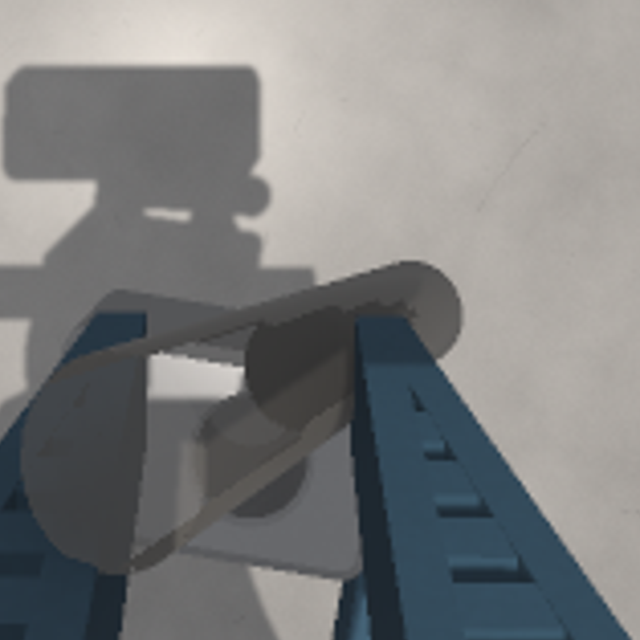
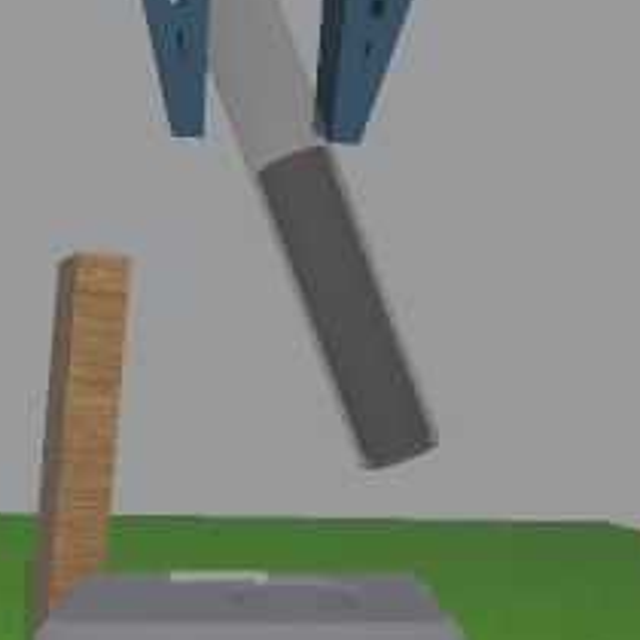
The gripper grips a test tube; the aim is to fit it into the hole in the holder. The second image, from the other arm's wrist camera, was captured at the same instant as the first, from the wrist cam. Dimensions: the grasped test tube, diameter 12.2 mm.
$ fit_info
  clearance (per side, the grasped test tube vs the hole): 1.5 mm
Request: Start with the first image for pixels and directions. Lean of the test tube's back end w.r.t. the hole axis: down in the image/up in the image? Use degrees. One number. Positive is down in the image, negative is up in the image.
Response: -2

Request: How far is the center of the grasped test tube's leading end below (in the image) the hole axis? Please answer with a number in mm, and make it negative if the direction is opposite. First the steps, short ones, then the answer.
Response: Tip at (414, 311), hole at (251, 459)
Gap along the axis ≈ 13.6 mm
Pushed straight in, it lands at (401, 295)
Its miss has a component of 163.3 px up in the image
Scale that way ≈ 7.89 px/mm
Offset = 163.3 / 7.89 = 20.7 mm
So: -20.7

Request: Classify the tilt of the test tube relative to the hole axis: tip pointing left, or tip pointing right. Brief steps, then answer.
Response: Tip at (414, 311)
50 mm back along its center line: (278, 378)
If it were straight, that would be at (501, 409)
The difference has a component of 217.4 px left
At about 12.32 px/mm, that's 217.4 / 12.32 = 17.6 mm
Its back end leans asin(17.6 / 50) = 21° that way, so its tip points right
So: right

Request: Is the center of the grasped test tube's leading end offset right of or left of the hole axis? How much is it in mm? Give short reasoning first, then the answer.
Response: Tip at (414, 311), hole at (251, 459)
Gap along the axis ≈ 13.6 mm
Pushed straight in, it lands at (401, 295)
Its miss has a component of 151.4 px right
Scale that way ≈ 7.51 px/mm
Offset = 151.4 / 7.51 = 20.2 mm
So: right, 20.2 mm
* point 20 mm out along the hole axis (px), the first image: (250, 508)
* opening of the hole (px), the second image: (294, 593)
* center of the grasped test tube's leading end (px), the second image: (401, 455)
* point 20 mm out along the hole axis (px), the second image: (294, 419)
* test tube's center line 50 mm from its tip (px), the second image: (277, 125)
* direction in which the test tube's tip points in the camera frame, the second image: [0.35, 0.94, 0.02]
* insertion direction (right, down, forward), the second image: [0.00, 1.00, 0.00]
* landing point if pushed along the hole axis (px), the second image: (401, 551)

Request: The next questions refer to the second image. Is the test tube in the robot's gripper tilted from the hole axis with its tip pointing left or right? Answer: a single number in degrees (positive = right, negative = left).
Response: 20

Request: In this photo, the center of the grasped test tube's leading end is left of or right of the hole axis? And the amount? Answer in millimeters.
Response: right, 13.6 mm

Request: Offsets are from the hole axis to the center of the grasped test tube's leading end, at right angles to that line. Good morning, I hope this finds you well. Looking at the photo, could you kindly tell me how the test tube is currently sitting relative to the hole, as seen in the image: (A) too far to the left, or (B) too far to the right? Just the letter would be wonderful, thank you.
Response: B
